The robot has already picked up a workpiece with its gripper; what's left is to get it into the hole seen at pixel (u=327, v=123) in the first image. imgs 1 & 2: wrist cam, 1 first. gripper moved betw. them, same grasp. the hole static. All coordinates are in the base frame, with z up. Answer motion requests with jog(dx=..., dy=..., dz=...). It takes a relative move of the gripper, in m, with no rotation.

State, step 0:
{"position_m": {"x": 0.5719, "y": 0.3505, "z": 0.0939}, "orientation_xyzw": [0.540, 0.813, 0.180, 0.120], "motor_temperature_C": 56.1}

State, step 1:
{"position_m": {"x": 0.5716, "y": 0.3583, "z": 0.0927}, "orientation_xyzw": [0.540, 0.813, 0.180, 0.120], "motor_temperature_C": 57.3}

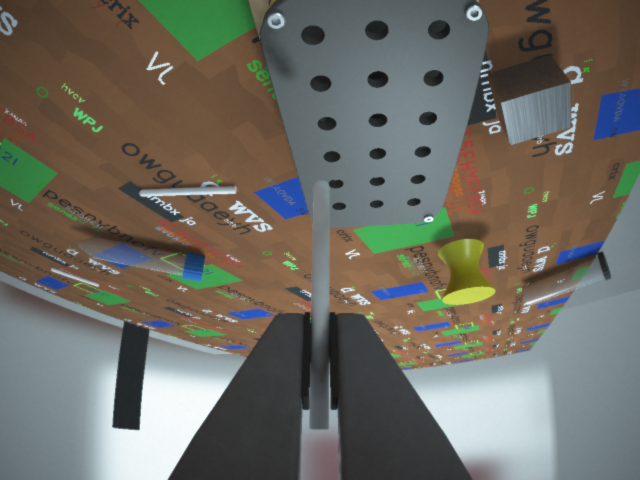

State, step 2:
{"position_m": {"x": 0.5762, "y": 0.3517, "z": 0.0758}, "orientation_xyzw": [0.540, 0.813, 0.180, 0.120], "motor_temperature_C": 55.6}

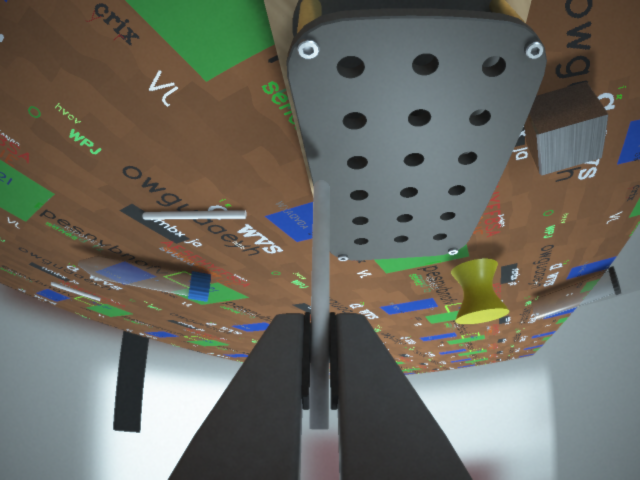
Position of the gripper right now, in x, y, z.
{"x": 0.5762, "y": 0.3517, "z": 0.0758}
